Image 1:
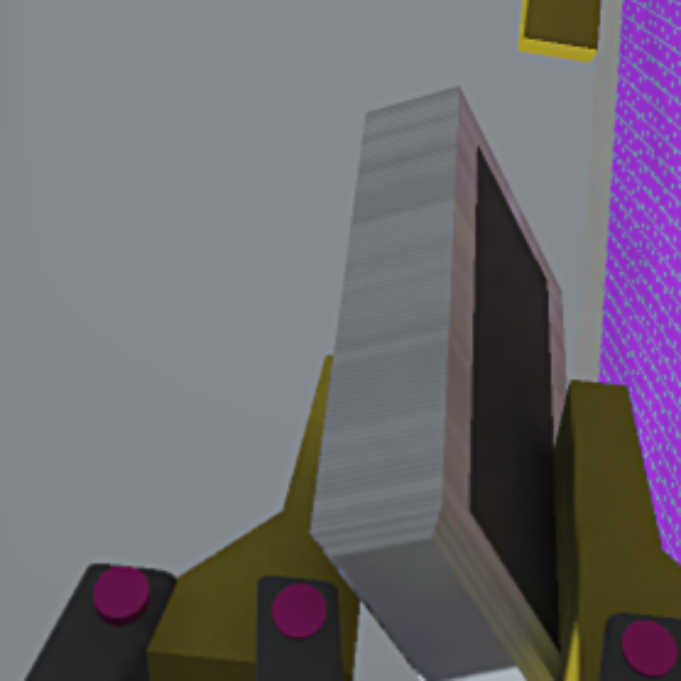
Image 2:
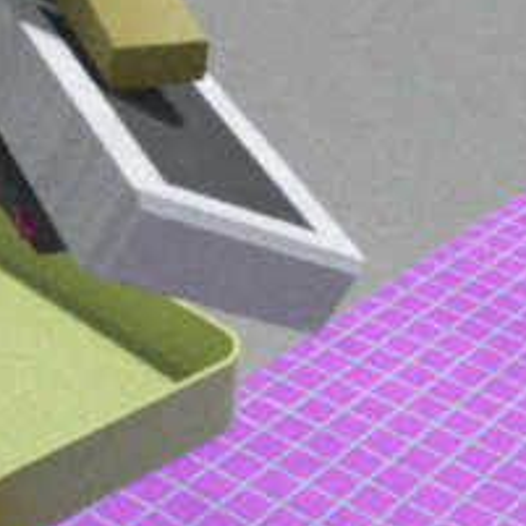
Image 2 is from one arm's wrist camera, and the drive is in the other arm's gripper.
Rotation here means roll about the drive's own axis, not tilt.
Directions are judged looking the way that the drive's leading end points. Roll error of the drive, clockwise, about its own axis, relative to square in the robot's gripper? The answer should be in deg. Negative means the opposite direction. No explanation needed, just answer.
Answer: -27
